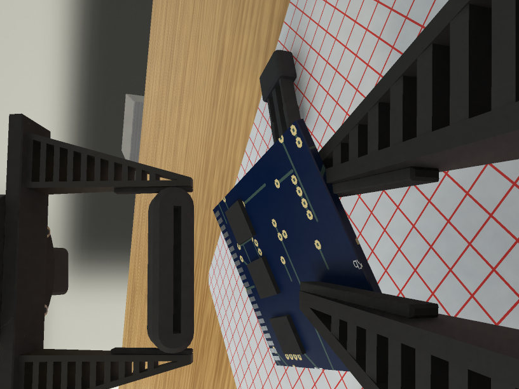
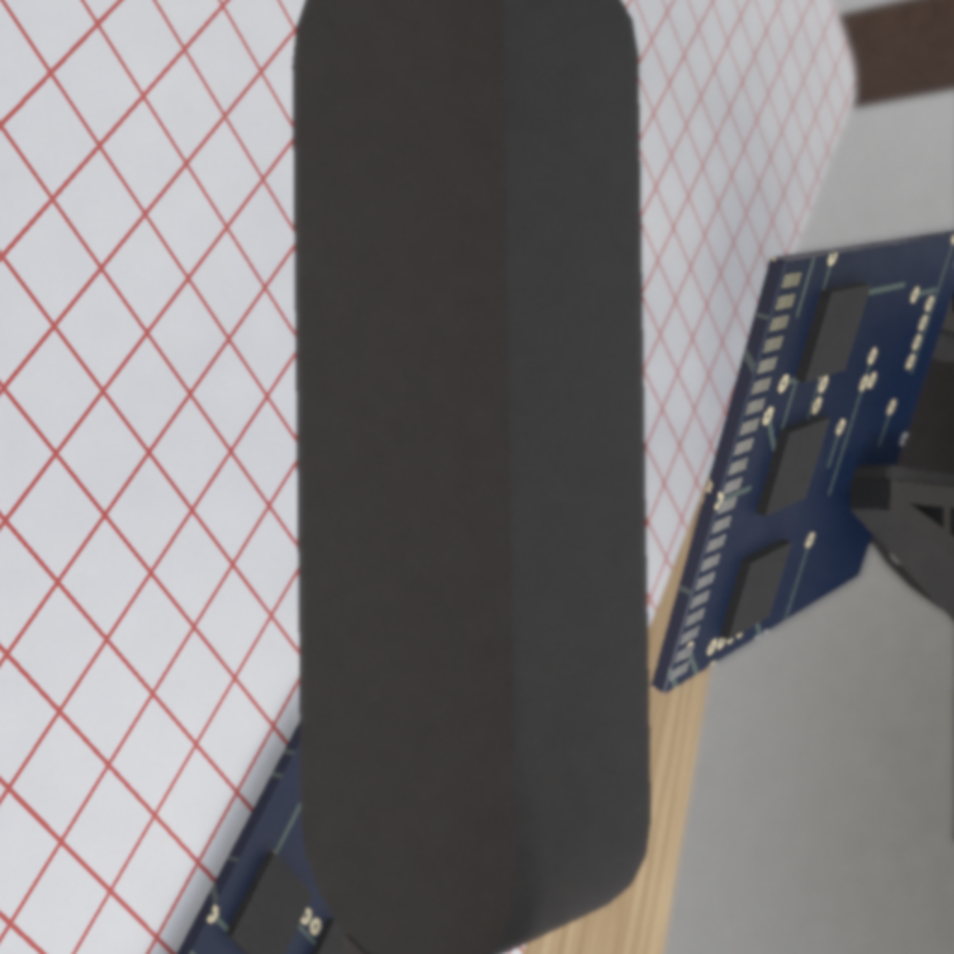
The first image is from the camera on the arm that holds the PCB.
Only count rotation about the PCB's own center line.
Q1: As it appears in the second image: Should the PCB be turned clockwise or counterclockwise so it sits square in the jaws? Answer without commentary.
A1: Counterclockwise
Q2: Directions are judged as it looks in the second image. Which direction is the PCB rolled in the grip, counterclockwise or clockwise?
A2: Clockwise
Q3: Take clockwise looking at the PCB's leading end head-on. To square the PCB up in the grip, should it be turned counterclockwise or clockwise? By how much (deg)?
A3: Counterclockwise, 20 degrees
